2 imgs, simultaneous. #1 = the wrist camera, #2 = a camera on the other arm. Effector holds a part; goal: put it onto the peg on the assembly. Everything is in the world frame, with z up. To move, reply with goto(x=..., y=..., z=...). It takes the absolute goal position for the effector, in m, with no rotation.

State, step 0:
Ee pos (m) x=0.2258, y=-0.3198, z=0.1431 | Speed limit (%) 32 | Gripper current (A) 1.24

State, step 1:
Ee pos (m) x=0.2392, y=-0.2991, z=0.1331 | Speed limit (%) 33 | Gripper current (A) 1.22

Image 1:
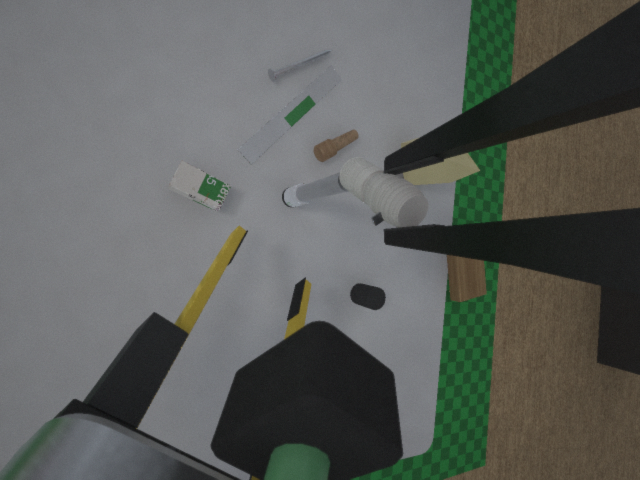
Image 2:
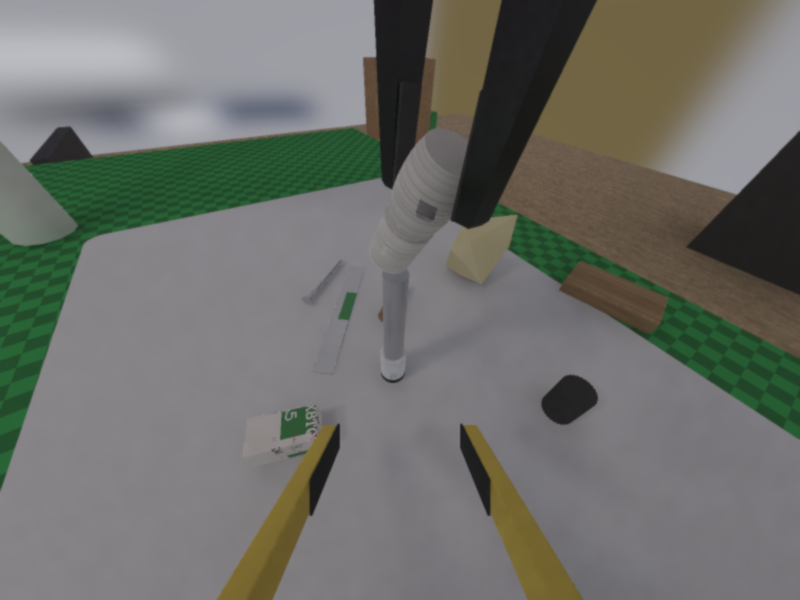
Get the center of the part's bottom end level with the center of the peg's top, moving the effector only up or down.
goto(x=0.2392, y=-0.2991, z=0.1225)
